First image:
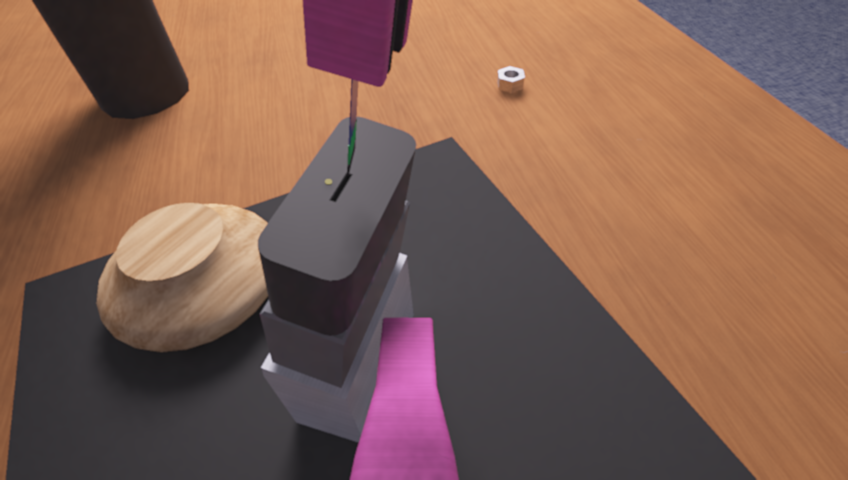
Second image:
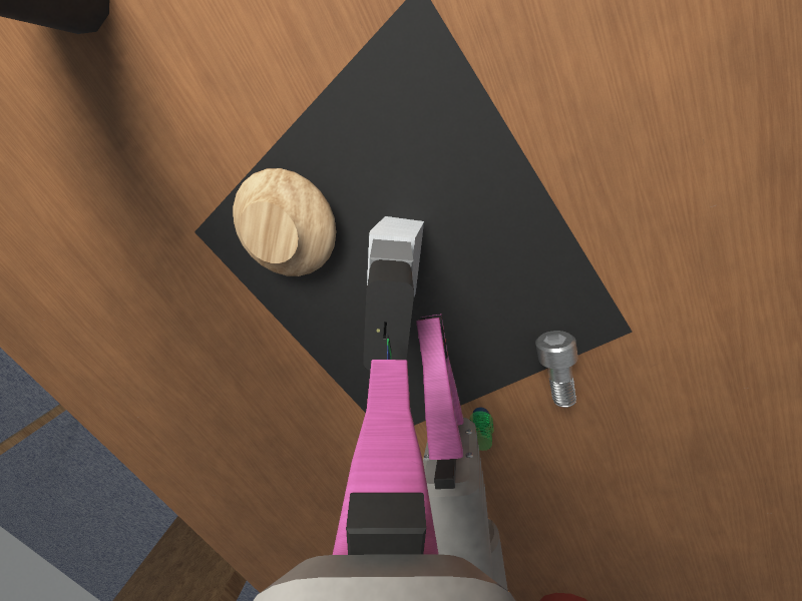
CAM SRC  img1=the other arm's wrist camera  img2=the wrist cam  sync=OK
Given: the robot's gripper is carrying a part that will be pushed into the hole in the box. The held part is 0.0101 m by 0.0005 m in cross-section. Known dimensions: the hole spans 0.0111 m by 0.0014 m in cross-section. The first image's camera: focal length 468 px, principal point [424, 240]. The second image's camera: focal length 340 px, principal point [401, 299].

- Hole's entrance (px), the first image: [341, 187]
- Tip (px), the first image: [351, 162]
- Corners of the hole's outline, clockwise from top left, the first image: [347, 173], [351, 174], [335, 201], [330, 199]
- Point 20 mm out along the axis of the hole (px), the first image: [342, 130]
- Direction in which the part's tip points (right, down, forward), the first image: [-0.16, 0.60, 0.79]
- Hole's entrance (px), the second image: [385, 330]
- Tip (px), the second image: [389, 341]
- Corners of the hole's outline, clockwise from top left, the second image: [384, 322], [387, 322], [385, 339], [383, 338]
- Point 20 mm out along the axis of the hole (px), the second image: [384, 352]
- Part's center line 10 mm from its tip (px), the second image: [389, 353]
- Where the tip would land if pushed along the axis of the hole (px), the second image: [389, 331]
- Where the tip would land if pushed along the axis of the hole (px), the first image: [349, 190]
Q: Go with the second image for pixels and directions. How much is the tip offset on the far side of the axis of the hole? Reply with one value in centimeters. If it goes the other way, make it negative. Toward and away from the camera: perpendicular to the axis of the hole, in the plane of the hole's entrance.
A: 0.0
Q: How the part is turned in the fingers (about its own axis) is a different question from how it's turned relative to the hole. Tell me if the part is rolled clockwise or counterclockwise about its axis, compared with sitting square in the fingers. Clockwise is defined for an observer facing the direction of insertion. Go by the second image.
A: Counterclockwise
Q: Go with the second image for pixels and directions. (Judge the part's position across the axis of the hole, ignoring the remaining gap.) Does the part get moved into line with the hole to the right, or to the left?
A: left
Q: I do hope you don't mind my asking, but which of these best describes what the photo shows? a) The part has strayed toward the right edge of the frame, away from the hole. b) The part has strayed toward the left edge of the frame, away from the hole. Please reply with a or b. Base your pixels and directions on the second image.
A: a
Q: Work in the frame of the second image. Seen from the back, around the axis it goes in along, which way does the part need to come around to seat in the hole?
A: Clockwise
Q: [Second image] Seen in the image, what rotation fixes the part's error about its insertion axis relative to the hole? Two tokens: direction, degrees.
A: clockwise 13
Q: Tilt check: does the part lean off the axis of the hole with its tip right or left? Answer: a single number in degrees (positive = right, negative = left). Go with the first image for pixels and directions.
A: 0
